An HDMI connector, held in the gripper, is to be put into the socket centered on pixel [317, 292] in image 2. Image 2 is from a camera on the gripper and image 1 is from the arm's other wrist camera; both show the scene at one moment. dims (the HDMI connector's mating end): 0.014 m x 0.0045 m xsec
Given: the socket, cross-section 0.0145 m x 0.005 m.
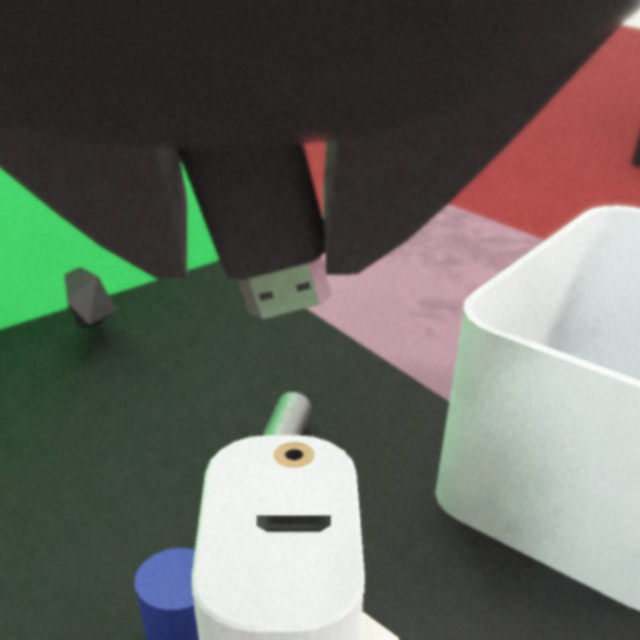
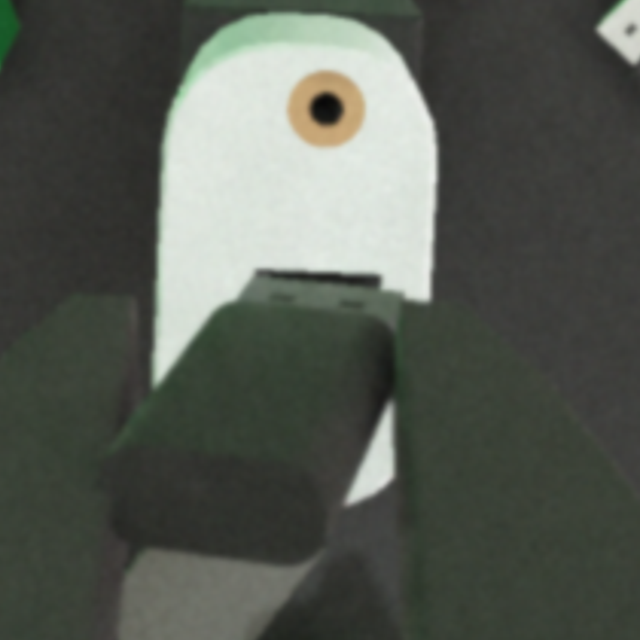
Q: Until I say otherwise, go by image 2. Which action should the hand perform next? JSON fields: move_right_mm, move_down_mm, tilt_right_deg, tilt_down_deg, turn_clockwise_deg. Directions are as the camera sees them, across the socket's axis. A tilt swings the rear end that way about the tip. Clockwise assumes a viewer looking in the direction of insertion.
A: {"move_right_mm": -0.3, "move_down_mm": 9.9, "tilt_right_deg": 15, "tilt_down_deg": -7, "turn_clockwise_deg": 2}
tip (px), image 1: [290, 304]
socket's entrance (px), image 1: [293, 523]
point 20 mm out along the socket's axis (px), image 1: [292, 440]
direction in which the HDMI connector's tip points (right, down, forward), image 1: [0.25, 0.61, 0.75]
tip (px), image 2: [328, 306]
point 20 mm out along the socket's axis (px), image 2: [320, 345]
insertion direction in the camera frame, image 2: [-0.01, -0.06, 1.00]
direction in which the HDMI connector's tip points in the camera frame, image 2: [0.25, -0.18, 0.95]
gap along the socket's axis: 40.8 mm
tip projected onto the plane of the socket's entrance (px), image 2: [319, 206]
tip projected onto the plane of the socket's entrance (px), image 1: [292, 489]
